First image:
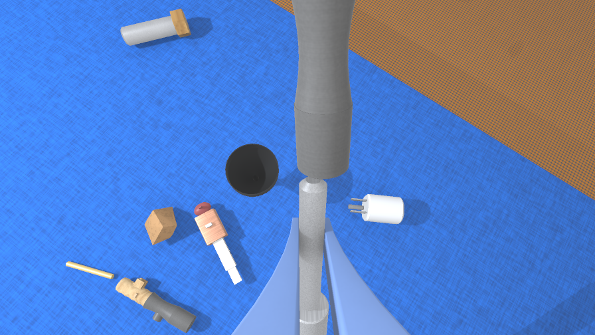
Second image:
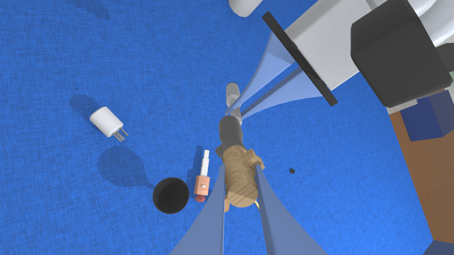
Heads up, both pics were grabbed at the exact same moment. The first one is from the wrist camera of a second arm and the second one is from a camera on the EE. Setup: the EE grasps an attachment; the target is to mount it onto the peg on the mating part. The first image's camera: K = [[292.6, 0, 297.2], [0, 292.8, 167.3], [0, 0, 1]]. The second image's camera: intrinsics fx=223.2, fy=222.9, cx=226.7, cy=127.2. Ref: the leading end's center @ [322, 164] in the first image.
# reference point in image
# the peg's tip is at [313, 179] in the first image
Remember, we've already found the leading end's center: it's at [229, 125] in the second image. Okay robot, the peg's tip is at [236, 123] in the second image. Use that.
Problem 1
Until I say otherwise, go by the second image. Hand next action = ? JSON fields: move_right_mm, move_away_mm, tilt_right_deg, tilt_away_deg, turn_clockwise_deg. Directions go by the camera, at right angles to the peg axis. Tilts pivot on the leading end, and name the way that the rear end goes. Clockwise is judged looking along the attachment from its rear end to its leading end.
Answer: {"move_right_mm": 5.9, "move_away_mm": -0.6, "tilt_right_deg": -3, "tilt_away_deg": -1, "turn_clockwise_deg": 0}
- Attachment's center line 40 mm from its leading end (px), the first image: [323, 24]
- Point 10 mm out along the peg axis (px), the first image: [314, 150]
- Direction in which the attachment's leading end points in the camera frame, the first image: [0.04, 0.84, 0.54]
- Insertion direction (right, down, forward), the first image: [0.00, 0.86, 0.51]
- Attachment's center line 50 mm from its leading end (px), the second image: [235, 158]
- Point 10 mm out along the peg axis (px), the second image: [237, 127]
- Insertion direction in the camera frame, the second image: [-0.01, -0.37, 0.93]
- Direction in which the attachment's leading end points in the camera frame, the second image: [-0.06, -0.37, 0.93]
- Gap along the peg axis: 2.3 mm
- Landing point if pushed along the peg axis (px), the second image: [229, 124]
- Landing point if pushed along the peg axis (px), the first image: [322, 170]

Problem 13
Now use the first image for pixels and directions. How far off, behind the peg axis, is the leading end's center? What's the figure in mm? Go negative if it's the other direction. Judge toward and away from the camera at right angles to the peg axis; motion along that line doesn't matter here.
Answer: +5.3

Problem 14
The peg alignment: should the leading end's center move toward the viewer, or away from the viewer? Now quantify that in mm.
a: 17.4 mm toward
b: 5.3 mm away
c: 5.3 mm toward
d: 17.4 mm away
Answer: c
